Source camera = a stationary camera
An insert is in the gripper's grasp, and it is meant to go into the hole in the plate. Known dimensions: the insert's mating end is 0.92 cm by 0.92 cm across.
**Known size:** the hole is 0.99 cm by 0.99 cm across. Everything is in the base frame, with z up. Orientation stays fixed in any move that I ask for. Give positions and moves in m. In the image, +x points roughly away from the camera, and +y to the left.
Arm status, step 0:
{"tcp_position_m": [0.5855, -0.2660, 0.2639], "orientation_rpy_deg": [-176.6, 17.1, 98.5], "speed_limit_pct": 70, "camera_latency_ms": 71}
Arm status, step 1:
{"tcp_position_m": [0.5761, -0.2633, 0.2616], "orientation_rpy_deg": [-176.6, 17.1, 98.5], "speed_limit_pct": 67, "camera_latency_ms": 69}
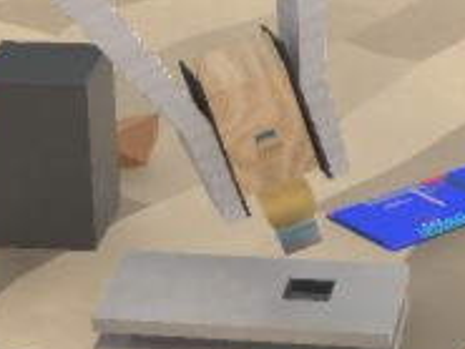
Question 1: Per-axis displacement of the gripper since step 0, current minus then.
[-0.0094, 0.0027, -0.0023]

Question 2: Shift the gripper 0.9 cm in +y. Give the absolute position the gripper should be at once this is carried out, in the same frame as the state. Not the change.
[0.5761, -0.2543, 0.2616]
